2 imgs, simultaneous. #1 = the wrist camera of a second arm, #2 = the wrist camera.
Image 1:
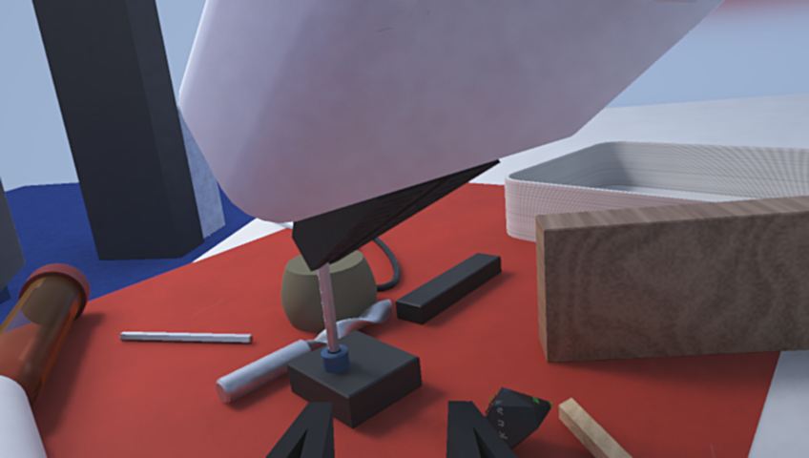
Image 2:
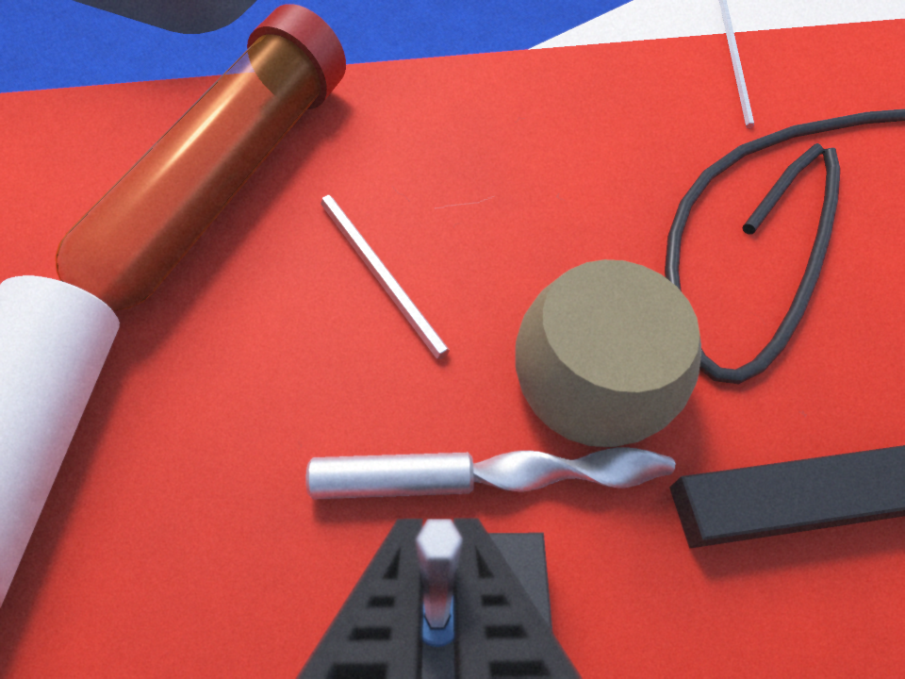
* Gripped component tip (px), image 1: (334, 349)
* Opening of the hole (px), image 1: (334, 350)
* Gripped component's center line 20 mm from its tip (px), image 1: (327, 299)
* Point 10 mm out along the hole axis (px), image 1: (330, 325)
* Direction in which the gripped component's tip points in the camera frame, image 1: [0.09, 0.95, 0.29]
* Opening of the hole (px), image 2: (437, 616)
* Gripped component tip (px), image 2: (437, 616)
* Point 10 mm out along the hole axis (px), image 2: (437, 609)
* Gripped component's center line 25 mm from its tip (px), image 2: (437, 598)
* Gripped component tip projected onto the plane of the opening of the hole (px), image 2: (437, 616)
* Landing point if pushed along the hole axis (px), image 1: (334, 350)

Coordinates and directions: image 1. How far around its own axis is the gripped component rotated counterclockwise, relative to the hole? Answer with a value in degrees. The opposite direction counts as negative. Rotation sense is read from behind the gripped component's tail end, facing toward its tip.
0
